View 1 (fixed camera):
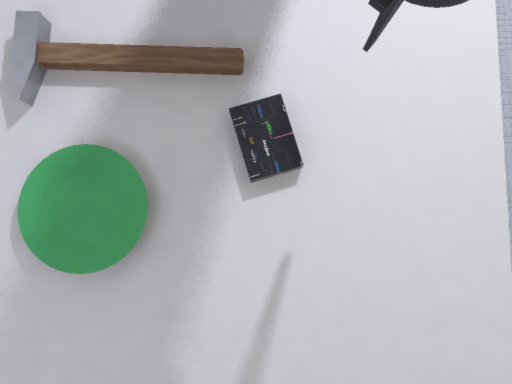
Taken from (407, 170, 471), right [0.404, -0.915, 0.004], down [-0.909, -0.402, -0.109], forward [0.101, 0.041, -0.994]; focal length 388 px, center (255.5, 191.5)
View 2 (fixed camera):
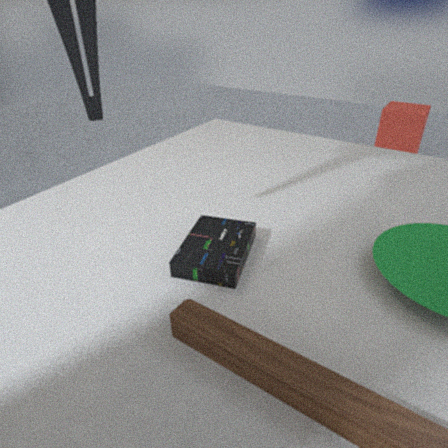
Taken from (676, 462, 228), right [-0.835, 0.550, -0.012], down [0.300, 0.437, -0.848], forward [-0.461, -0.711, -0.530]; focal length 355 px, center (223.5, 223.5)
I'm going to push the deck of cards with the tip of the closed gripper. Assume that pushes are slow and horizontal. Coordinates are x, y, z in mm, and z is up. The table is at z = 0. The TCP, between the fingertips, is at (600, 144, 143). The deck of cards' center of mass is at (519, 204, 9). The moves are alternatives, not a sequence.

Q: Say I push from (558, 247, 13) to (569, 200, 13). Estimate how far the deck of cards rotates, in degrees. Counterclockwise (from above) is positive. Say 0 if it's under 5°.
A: -19

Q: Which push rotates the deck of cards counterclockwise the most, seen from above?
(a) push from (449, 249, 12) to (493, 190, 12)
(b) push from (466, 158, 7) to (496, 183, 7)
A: (a)

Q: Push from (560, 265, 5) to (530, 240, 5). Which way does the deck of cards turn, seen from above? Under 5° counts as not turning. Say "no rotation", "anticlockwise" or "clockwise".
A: anticlockwise

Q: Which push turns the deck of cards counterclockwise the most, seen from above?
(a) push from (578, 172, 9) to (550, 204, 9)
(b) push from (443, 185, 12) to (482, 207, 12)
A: (a)

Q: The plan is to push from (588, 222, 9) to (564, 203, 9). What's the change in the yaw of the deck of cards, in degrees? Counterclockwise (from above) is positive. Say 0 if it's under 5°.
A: -9

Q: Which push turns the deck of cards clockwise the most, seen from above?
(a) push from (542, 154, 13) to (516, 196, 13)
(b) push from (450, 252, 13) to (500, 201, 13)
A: (a)

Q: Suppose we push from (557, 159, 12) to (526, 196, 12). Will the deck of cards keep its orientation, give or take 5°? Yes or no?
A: Yes

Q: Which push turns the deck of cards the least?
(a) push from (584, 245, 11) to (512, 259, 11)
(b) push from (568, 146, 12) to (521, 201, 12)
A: (b)

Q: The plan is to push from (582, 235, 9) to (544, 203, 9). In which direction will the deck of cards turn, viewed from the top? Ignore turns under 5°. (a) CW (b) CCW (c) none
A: a

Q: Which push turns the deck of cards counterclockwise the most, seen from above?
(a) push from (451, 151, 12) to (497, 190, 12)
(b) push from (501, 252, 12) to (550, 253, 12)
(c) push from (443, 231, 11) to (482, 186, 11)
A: (c)
